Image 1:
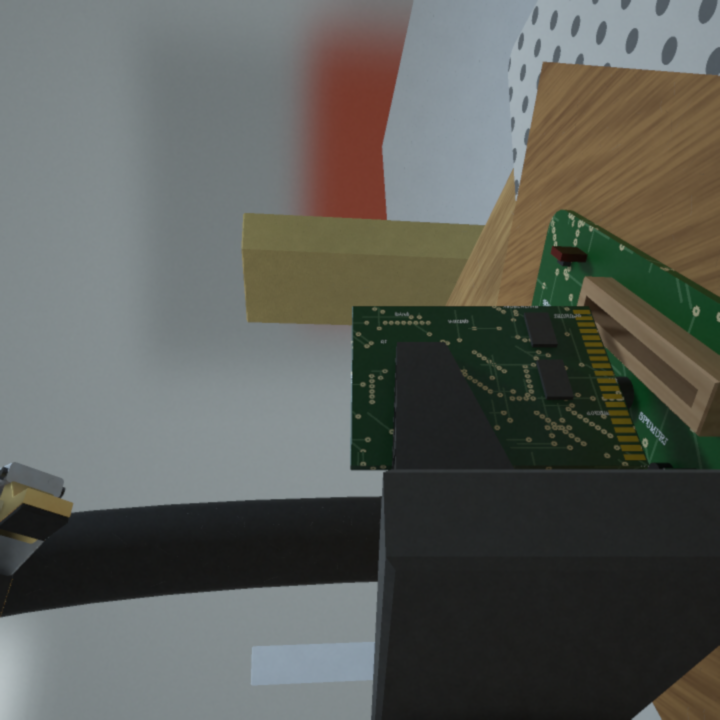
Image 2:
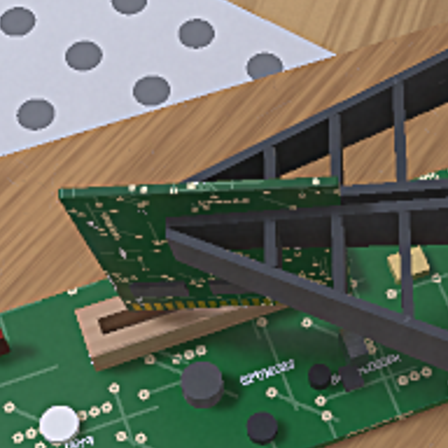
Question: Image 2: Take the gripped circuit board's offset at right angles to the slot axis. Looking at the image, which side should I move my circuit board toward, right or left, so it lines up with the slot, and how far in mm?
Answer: Left, 5.1 mm
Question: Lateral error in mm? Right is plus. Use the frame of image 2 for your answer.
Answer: 5.1 mm
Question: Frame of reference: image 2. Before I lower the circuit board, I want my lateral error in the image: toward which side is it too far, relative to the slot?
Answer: The right.
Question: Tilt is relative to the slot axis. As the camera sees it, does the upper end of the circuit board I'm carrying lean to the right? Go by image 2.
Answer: No
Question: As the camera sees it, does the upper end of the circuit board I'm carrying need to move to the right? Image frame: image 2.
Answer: Yes
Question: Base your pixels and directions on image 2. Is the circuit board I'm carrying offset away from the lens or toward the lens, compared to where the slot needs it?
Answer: It's offset toward the lens.
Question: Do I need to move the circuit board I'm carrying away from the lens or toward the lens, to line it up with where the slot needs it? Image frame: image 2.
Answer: I need to move it away from the lens.
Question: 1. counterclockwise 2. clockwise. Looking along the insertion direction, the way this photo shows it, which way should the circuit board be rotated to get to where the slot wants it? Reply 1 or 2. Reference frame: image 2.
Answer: 1
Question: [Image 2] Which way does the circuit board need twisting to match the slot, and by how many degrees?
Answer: Counterclockwise, 19.6°
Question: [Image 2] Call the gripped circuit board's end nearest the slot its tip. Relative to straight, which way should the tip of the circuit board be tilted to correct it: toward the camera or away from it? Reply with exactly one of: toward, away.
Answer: toward
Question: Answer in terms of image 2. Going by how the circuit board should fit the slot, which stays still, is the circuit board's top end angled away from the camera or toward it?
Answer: The top end is angled 5.7 degrees toward the camera.
